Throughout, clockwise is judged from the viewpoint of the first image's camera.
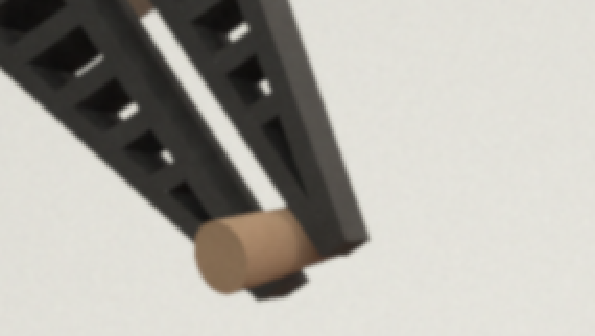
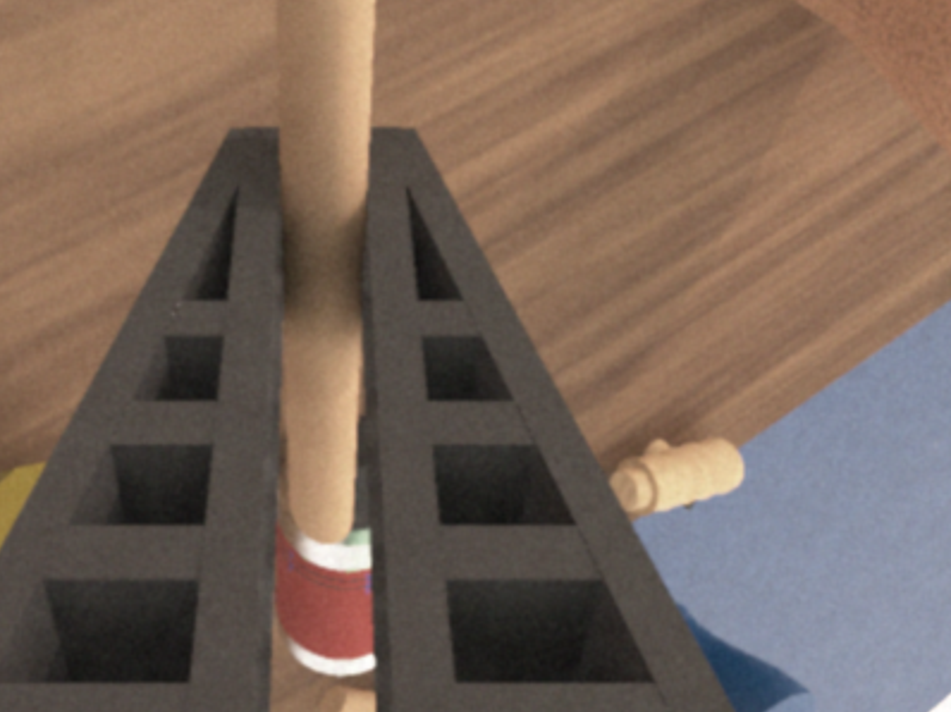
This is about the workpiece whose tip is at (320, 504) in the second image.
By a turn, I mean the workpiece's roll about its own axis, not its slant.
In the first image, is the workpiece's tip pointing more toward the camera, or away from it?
Toward
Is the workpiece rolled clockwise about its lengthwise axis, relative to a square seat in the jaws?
Yes
